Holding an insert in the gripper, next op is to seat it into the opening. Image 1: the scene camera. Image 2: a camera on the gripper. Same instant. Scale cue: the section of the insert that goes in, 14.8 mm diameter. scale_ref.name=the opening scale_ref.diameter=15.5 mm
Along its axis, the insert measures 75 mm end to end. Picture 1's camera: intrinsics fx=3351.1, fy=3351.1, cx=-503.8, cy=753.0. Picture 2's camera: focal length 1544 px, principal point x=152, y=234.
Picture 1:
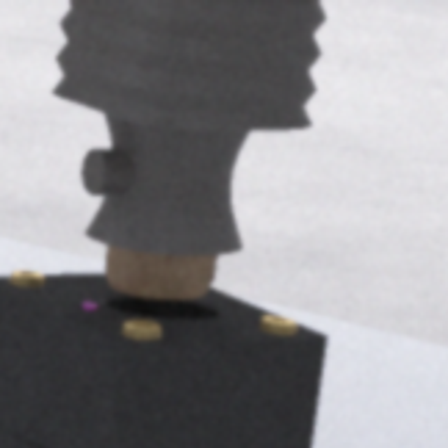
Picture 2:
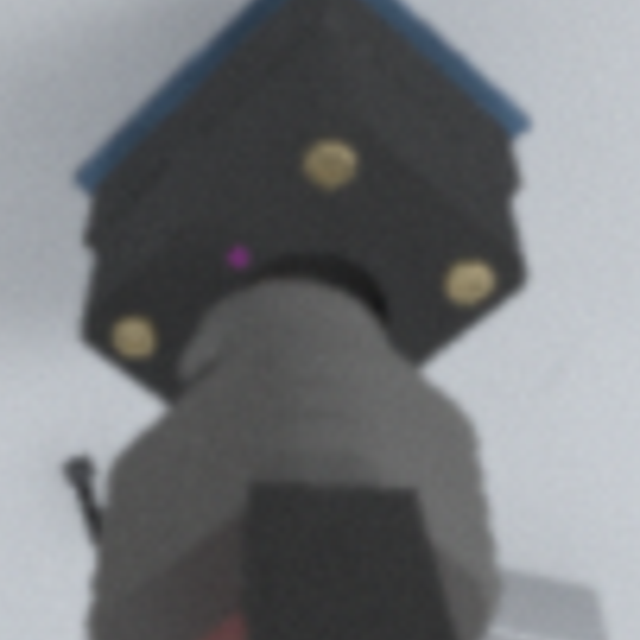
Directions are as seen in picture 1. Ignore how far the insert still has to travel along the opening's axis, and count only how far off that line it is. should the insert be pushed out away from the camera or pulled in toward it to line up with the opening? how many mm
pushed out away from the camera, 2.4 mm
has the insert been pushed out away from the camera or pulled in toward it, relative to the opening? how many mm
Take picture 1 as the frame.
pulled in toward the camera, 2.4 mm
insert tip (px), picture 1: x=157, y=288
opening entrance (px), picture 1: x=162, y=305
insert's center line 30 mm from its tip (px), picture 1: x=185, y=64
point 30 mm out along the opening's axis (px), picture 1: x=189, y=82
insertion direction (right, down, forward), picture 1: [-0.05, 0.94, 0.35]
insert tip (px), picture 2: x=289, y=327
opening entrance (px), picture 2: x=312, y=315
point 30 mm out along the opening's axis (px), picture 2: x=316, y=497
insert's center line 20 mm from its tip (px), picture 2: x=288, y=445
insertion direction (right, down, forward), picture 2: [0.08, -0.53, 0.85]
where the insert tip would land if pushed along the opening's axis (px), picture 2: x=289, y=313
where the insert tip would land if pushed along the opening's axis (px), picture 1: x=155, y=308
